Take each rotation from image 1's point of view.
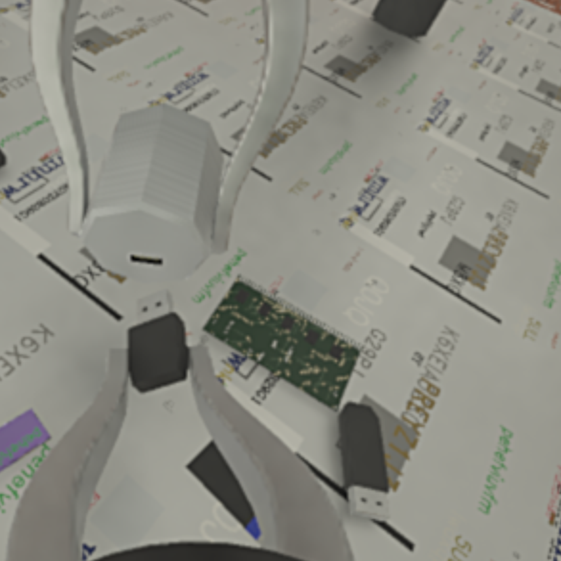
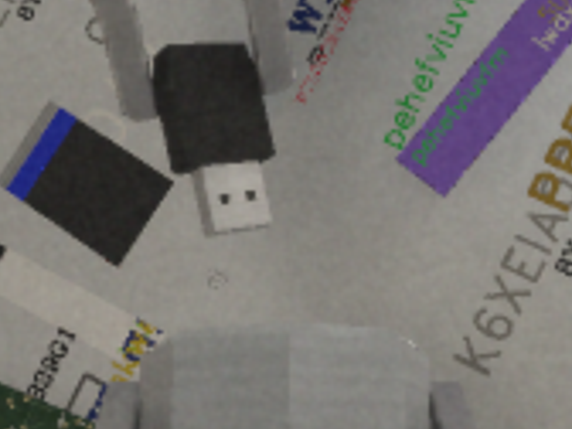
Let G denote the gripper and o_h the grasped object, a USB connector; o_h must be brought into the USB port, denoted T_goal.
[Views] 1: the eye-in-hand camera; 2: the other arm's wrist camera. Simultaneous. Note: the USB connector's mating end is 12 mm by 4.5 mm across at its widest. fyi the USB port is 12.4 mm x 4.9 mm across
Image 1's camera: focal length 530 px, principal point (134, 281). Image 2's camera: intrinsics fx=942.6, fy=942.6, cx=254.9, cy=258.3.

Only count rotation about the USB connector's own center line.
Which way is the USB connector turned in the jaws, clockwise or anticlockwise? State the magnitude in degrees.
anticlockwise, 28°
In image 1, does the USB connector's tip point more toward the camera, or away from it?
away
